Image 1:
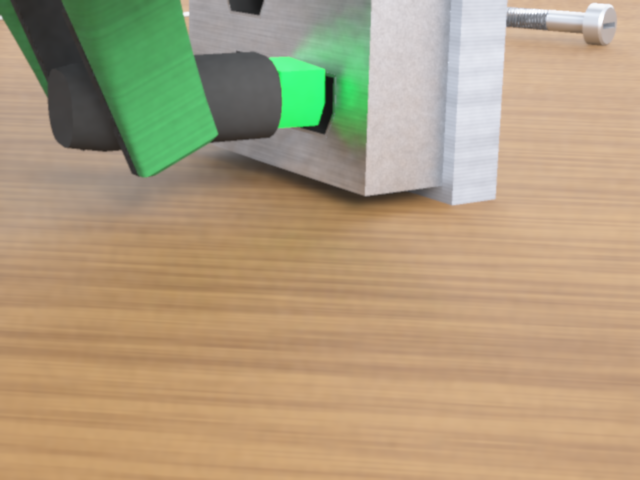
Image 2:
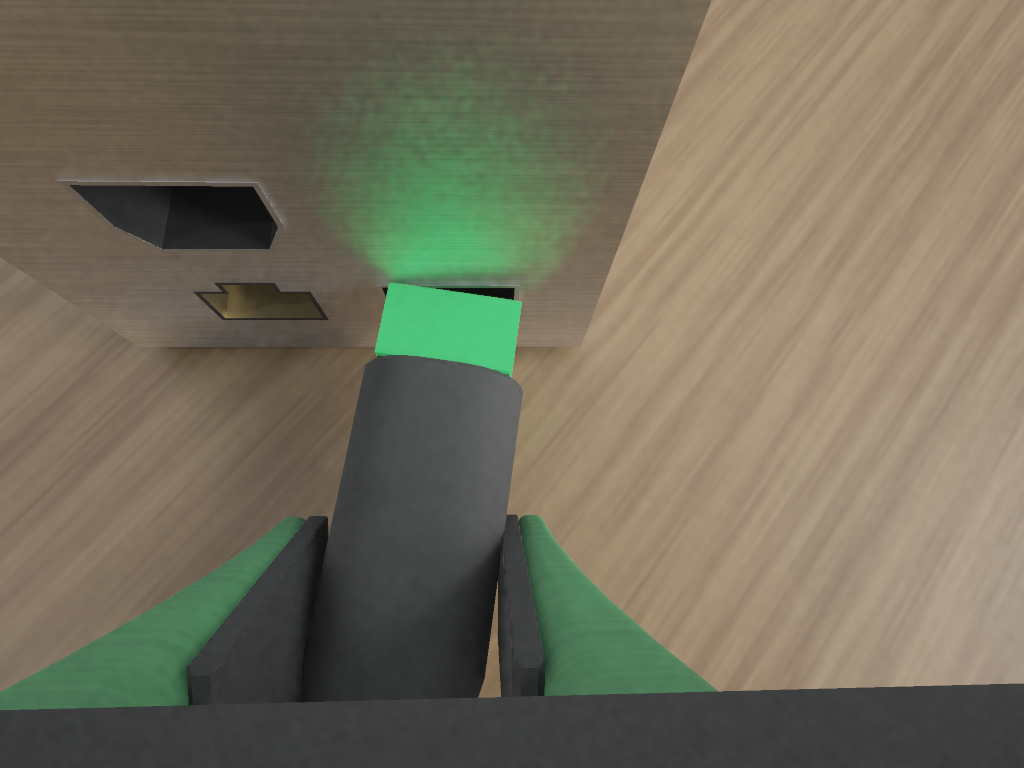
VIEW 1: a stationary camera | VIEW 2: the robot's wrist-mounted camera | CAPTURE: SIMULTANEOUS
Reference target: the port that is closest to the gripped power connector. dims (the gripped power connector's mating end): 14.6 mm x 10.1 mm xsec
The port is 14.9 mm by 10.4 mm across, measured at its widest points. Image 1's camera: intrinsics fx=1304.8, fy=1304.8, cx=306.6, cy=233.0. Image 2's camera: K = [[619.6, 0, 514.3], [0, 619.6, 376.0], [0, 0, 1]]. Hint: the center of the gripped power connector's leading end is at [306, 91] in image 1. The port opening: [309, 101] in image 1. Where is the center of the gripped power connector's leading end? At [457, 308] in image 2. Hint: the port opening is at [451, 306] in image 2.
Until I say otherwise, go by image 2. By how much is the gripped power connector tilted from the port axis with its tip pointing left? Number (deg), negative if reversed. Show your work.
Tip at [457, 308]
30 mm back along its center line: [411, 576]
If it were straight, that would be at [453, 579]
The difference has a component of 42.0 px left
At about 9.85 px/mm, that's 42.0 / 9.85 = 4.3 mm
Its rear end leans asin(4.3 / 30) = 8° that way, so its tip points right
=> -8
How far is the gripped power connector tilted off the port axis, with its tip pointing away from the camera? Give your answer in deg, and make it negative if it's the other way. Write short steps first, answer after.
If it were straight, the gripped power connector would be seen about 66° from end-on
It's seen about 68° from end-on
Its rear end leans 68 - 66 = 2° away from the camera, so its tip points towards the camera
=> -2
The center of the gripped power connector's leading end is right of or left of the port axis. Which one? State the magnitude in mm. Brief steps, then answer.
Tip at [457, 308], port at [451, 306]
Gap along the axis ≈ 1.2 mm
Pushed straight in, it lands at [457, 299]
Its miss has a component of 5.9 px right
Scale that way ≈ 8.46 px/mm
Offset = 5.9 / 8.46 = 0.7 mm
=> right, 0.7 mm
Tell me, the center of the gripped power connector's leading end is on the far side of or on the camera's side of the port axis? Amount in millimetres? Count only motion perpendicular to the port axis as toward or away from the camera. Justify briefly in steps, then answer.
Image 2: tip at [457, 308], port at [451, 306]
Image 1: tip at [306, 91], port at [309, 101]
Let g be the gap along the axis, d the offset away from image 2's camera, and s the offset to the right in image 2
s ≈ 0.7 mm
In image 2 it looks 0.2 mm out along the axis: 0.91 g + 0.41 d = 0.2
In image 1 it looks -1.8 mm across the axis (down is positive): 0.97 d + 0.25 s = -1.8
Solving: g = 1.1 mm, d = -2.0 mm
=> camera's side, 2.0 mm
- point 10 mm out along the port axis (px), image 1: [261, 105]
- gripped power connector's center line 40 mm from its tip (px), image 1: [86, 106]
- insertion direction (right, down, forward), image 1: [0.83, -0.12, 0.54]
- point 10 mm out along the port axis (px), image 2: [450, 386]
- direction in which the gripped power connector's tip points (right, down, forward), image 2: [0.13, -0.95, 0.29]
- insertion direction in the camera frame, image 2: [-0.01, -0.95, 0.31]
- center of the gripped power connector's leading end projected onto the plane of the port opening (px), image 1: [312, 90]
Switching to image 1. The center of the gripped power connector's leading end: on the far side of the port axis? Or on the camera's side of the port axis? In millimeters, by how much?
camera's side, 1.2 mm
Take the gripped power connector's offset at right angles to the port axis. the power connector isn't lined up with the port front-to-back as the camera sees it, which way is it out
forward, toward the camera
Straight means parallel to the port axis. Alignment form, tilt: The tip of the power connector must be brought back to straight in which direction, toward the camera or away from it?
The tip must be brought back 8° away from the camera.
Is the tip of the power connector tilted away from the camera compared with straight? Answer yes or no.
no
